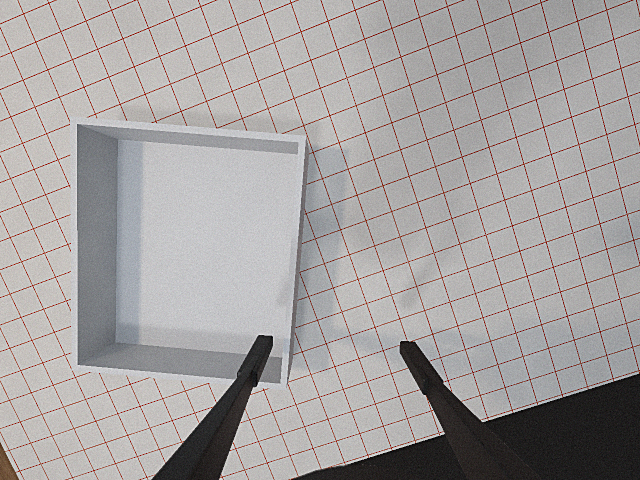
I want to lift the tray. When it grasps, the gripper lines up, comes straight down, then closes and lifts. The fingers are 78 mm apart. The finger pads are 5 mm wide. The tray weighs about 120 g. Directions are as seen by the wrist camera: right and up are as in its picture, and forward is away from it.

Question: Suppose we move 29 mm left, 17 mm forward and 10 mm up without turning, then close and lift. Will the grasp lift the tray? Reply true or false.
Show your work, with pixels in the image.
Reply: Open fingertips: [236, 317] and [349, 321]
Their height above the table: 15 mm
Way in: clear.
The fingers overlap it by 17 mm from their tips.
Width at the pads: 3 mm
Once gripped, the pads press on it head-on.
Weight: about 120 g
Center of mass: [200, 253], 77 mm horizontally from the middle of where it's gripped
The pads can hold that.
Answer: true

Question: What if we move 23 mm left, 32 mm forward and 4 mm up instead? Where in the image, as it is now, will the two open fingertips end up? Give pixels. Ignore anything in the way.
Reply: [250, 318] and [354, 323]
